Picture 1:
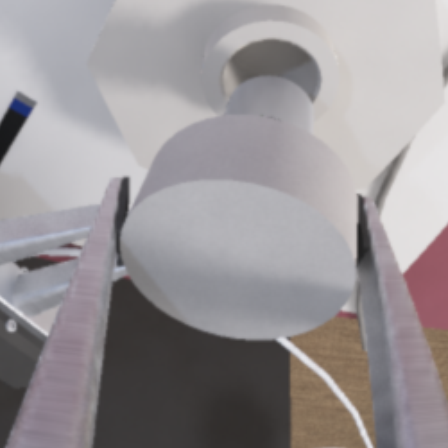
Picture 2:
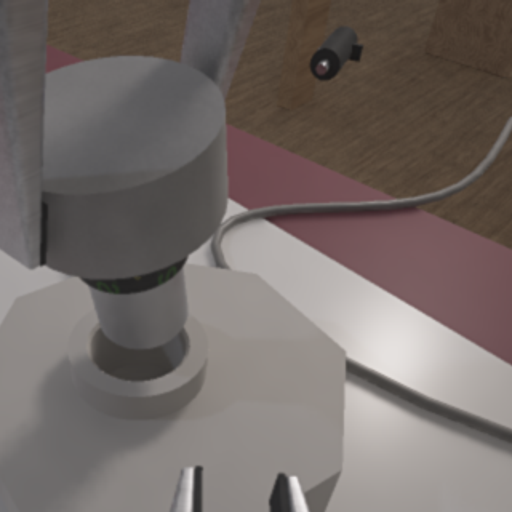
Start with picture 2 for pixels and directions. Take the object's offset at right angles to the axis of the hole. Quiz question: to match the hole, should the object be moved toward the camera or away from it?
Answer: Away from it
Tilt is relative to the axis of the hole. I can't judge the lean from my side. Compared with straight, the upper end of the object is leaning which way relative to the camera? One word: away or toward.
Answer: toward
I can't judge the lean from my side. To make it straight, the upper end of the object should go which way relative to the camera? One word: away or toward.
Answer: away
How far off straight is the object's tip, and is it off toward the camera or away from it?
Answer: 5°, away from the camera
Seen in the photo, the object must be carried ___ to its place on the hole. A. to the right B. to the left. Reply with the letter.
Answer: B
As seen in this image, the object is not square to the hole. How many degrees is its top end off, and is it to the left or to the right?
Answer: 7 degrees, to the left
